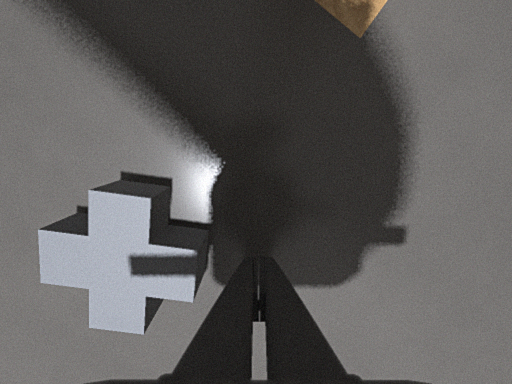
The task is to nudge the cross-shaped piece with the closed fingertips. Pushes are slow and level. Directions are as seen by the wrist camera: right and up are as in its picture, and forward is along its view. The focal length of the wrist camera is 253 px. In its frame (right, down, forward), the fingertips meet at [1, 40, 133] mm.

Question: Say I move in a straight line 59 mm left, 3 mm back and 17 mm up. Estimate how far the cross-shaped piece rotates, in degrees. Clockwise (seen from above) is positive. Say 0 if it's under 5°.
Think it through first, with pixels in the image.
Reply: The push goes from [258, 268] to [142, 237].
In the image, it goes mostly left.
The center of mass is at [131, 254].
The push's line passes above the center of mass.
Pushing left, above the center of mass, turns it counterclockwise.
Answer: -15
